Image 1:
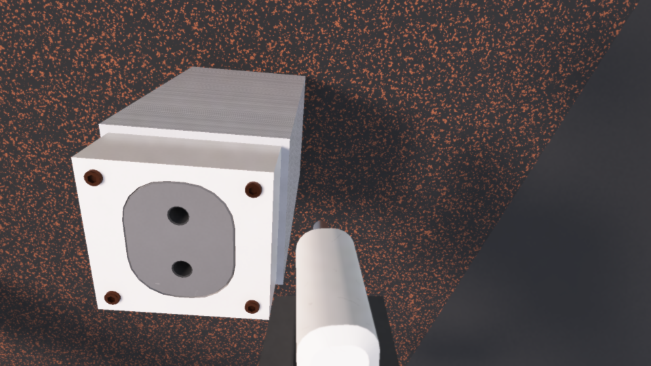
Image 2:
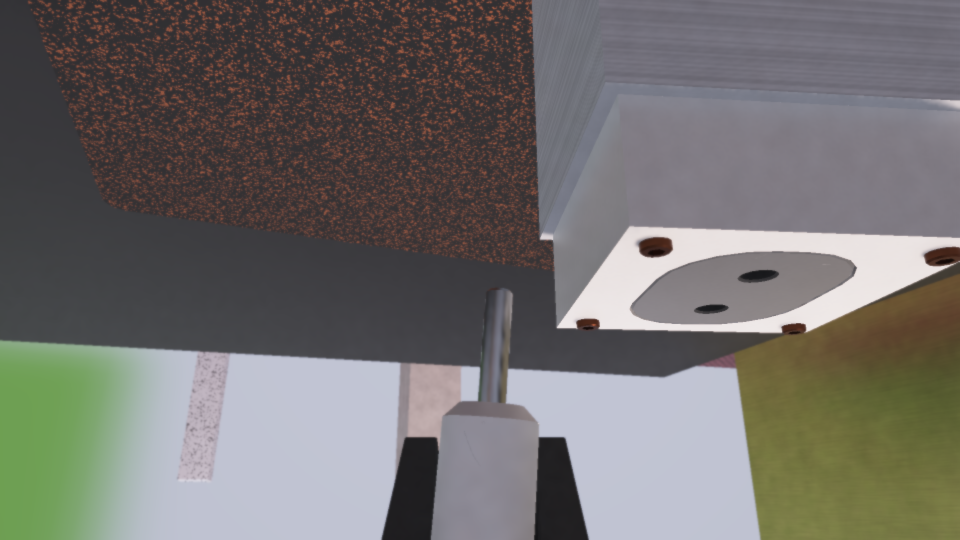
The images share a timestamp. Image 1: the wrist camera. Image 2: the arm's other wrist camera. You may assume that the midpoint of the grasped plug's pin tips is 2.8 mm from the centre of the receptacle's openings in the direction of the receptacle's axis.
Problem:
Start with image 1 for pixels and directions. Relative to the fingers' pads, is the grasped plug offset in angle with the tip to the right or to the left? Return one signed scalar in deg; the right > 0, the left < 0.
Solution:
-4
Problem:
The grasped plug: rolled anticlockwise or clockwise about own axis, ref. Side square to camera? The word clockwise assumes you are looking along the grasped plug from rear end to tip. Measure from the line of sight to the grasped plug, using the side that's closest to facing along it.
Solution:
clockwise
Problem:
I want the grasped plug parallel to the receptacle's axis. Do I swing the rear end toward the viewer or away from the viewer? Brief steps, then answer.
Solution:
Tip at (321, 254)
30 mm back along its center line: (328, 323)
If it were straight, that would be at (318, 328)
The difference has a component of 7.1 px toward the viewer
At about 3.38 px/mm, that's 7.1 / 3.38 = 2.1 mm
Its rear end leans asin(2.1 / 30) = 4° that way, so its tip points away from the viewer
Final answer: away
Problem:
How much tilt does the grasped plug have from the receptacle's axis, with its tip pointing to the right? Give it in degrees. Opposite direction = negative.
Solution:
-3
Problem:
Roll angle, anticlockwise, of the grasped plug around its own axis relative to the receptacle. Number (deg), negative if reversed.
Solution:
5
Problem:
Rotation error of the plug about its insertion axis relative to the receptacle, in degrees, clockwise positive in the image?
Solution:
-5
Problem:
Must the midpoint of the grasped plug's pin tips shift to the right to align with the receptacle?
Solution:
no
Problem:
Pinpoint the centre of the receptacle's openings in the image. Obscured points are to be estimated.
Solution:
(180, 243)
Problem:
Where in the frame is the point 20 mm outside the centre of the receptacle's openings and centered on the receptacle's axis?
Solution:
(156, 285)
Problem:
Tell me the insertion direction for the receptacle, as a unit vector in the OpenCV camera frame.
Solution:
[0.00, -0.42, 0.91]
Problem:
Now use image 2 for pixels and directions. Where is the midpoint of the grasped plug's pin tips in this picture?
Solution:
(498, 305)
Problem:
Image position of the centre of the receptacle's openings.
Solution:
(732, 294)
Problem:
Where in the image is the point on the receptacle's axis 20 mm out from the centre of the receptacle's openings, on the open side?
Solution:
(749, 406)
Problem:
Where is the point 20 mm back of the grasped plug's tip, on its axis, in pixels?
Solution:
(490, 421)
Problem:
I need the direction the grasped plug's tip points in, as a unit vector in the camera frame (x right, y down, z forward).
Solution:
[0.07, -0.95, 0.31]
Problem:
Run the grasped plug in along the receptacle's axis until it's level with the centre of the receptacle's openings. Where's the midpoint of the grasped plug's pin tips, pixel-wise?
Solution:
(498, 290)
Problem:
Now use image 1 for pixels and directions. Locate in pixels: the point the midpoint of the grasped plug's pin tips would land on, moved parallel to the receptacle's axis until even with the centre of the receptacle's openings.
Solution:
(321, 249)
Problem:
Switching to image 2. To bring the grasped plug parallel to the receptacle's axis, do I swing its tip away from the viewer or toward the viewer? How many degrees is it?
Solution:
2° away
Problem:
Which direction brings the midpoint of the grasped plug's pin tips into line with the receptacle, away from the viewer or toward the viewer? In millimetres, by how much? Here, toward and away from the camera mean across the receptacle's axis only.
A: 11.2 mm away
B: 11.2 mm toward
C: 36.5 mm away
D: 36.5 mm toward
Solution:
A
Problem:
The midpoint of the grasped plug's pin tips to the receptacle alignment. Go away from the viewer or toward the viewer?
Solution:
away
